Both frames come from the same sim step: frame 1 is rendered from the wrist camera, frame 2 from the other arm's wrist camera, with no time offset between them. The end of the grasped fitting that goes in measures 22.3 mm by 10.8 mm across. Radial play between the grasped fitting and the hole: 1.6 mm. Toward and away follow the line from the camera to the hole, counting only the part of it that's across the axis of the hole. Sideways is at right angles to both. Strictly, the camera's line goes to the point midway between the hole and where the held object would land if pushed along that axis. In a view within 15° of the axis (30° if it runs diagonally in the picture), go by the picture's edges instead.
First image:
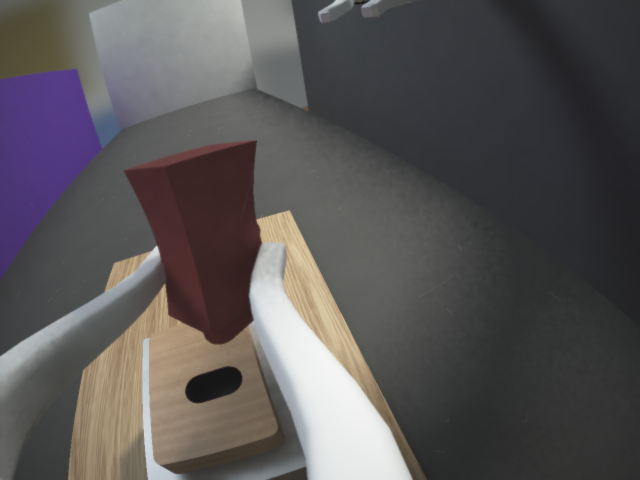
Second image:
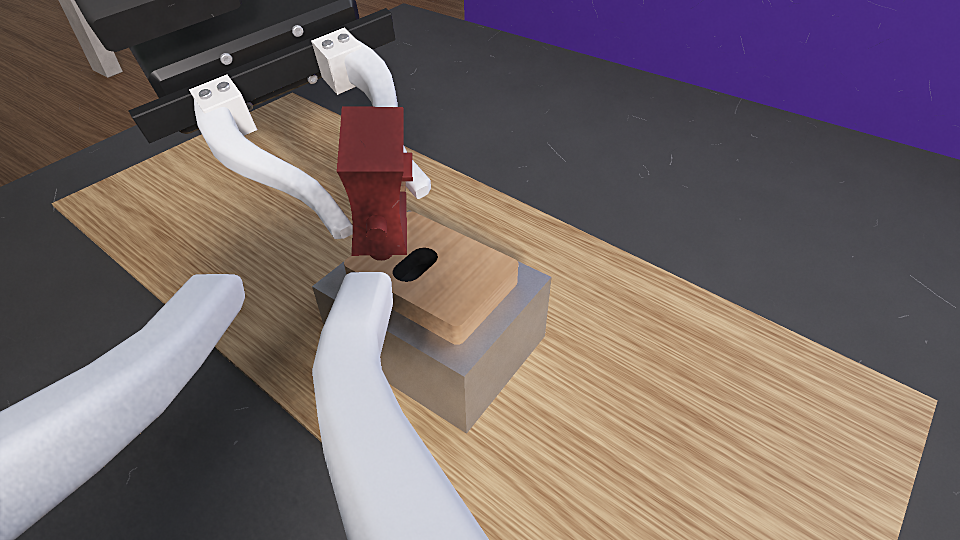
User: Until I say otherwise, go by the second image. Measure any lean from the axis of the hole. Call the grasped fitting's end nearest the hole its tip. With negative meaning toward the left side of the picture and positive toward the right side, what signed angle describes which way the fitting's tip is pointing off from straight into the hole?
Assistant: -3°
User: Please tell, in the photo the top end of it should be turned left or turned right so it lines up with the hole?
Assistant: left
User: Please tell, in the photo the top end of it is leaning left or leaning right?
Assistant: right
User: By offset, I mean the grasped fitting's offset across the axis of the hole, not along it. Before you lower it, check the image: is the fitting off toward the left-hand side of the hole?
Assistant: Yes
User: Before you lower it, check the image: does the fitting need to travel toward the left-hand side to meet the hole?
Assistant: No
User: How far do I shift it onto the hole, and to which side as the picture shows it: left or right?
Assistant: 13.3 mm to the right
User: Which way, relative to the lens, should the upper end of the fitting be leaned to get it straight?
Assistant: Away from the lens
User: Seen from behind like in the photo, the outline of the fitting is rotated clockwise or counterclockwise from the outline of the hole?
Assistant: counterclockwise
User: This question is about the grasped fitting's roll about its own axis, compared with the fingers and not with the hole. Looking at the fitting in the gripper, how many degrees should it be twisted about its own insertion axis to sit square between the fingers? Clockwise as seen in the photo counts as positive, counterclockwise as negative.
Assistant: -31°
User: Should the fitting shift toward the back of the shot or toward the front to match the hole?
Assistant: Toward the back
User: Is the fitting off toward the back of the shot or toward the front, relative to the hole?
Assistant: Toward the front
